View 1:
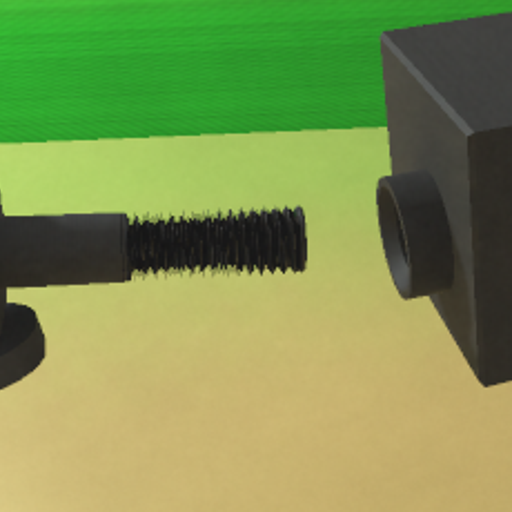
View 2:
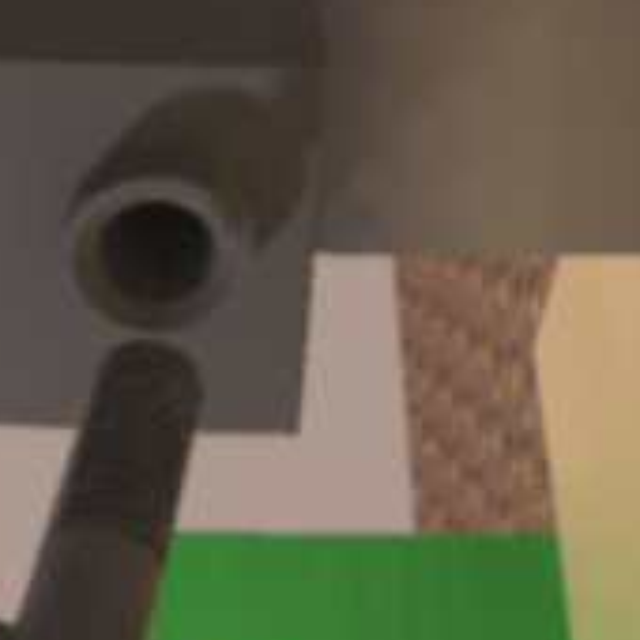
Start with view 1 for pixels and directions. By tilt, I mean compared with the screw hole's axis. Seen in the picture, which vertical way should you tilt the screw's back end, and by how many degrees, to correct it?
Down, 8.6°
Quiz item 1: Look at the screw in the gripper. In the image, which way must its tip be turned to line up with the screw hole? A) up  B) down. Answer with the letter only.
A
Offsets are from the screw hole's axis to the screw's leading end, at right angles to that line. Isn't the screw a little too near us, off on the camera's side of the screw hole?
No
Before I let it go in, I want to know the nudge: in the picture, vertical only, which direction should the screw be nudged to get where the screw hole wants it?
Down
